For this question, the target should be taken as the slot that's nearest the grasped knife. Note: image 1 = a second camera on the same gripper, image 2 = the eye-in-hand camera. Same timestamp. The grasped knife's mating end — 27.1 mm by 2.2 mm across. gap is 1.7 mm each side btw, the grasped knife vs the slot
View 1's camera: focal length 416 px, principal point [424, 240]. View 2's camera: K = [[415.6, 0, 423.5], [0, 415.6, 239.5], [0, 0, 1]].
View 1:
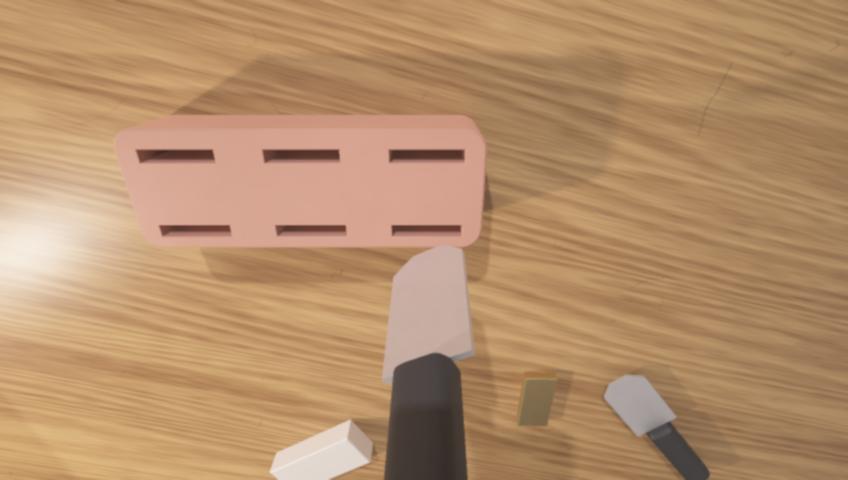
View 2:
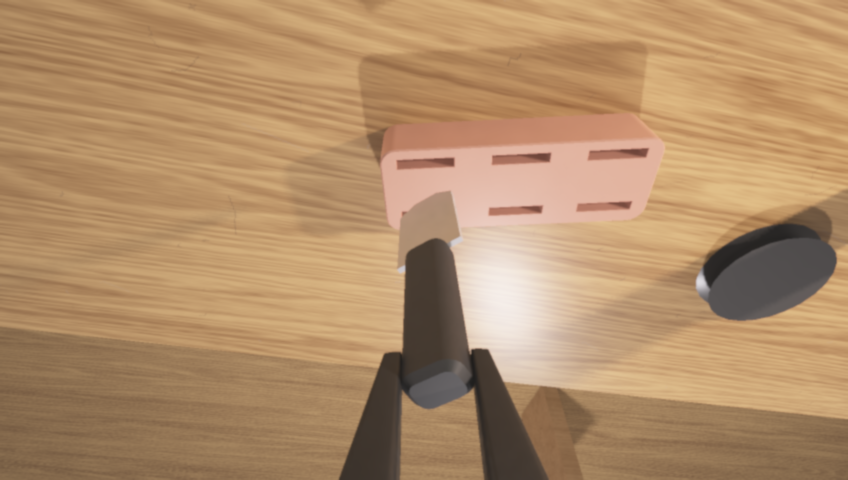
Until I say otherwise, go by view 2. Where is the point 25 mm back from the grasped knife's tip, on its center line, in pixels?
[427, 223]
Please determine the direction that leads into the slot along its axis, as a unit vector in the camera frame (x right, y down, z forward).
[-0.01, -0.62, 0.78]
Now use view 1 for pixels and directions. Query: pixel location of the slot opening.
[426, 231]
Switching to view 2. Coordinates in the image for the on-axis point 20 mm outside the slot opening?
[425, 183]
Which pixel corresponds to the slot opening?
[425, 163]
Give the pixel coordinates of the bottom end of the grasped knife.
[426, 199]
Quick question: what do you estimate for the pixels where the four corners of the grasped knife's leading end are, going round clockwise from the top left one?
[414, 204], [436, 192], [437, 194], [416, 206]
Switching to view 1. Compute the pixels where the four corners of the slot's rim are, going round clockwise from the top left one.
[391, 225], [462, 225], [461, 236], [392, 236]
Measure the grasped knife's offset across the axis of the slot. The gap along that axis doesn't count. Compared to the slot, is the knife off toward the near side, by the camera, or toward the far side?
Toward the near side, 4 mm.
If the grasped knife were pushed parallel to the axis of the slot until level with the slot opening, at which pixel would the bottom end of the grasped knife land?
[427, 221]
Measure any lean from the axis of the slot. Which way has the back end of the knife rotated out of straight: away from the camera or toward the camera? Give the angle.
Away from the camera, 10°
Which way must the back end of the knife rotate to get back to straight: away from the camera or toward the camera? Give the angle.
Toward the camera, 10°
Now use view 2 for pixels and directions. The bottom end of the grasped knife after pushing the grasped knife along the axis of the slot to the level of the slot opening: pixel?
[425, 171]
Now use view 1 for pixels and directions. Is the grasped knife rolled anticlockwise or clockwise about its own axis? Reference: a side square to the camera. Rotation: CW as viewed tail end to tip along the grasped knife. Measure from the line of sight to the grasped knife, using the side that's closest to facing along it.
Anticlockwise
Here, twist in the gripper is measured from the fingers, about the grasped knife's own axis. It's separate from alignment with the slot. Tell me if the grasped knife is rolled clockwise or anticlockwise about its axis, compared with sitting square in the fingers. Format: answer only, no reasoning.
Anticlockwise
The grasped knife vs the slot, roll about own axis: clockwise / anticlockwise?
Anticlockwise
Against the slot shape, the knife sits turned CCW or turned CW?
CCW
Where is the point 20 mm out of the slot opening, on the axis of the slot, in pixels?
[427, 252]
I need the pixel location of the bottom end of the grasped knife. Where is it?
[428, 251]
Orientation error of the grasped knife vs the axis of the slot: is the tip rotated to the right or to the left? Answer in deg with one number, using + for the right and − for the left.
1
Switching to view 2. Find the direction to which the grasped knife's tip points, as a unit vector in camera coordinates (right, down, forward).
[-0.02, -0.49, 0.87]
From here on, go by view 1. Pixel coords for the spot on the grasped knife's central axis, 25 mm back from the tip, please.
[427, 298]
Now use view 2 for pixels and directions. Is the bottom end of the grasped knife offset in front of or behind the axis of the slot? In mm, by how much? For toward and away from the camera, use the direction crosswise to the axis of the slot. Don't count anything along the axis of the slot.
4 mm behind
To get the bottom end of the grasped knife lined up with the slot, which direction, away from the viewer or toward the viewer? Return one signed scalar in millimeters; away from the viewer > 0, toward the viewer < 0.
-4
